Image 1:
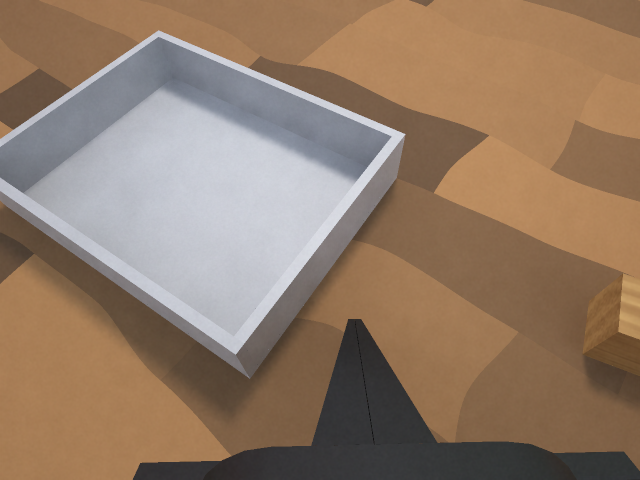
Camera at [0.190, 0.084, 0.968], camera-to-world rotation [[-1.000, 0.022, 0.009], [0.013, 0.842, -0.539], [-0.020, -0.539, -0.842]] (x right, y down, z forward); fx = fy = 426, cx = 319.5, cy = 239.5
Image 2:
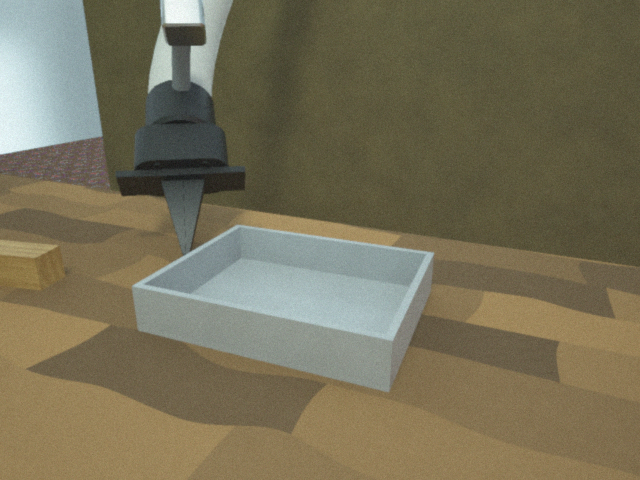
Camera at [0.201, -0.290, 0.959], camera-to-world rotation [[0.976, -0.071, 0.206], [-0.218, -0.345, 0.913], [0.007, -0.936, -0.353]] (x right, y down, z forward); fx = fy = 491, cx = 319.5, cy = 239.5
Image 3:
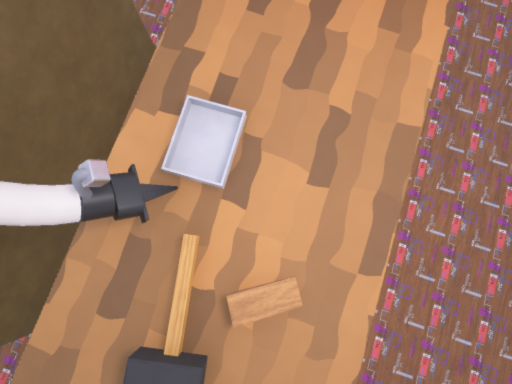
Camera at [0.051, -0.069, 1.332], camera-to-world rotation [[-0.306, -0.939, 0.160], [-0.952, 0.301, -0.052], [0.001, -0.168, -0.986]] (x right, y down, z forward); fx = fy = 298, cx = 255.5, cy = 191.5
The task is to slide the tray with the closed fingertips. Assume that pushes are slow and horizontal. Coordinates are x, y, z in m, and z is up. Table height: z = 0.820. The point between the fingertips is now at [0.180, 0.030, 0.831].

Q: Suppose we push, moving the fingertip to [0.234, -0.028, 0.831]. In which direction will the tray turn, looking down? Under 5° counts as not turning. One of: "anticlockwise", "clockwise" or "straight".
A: straight

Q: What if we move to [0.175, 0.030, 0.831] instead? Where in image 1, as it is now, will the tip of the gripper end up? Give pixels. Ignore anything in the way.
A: [369, 323]

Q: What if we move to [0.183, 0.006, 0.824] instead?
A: [342, 272]

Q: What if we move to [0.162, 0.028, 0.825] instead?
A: [406, 324]
